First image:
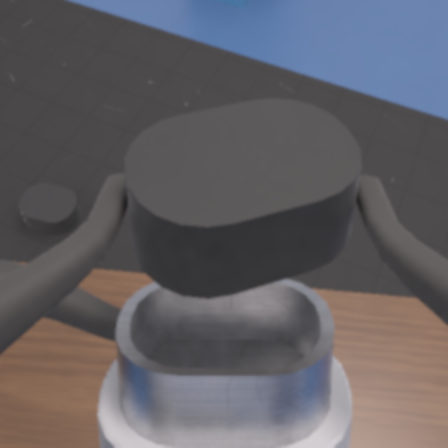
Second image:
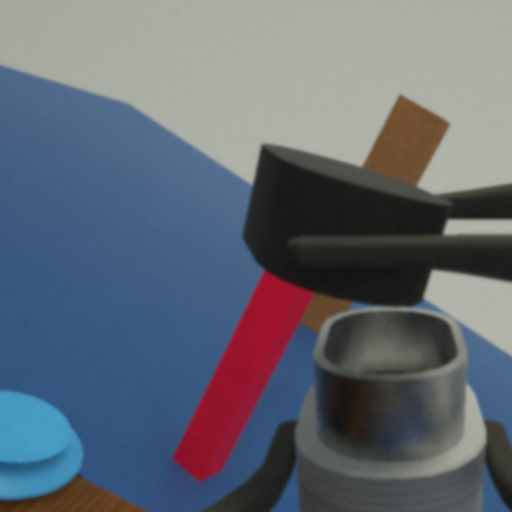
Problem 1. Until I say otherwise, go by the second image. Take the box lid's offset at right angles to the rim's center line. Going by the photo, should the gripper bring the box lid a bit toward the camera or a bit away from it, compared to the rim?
A bit toward the camera, 3.6 mm.
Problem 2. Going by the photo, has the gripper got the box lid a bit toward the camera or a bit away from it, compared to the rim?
A bit away from the camera, 3.6 mm.
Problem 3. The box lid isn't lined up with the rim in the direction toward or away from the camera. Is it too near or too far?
Too far
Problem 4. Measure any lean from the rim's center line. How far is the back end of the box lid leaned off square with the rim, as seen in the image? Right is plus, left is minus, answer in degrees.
16°
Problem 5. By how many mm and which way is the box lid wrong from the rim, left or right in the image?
11.4 mm left
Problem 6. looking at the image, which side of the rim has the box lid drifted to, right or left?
left
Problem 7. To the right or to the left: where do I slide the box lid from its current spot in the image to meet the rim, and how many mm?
To the right, 11.4 mm
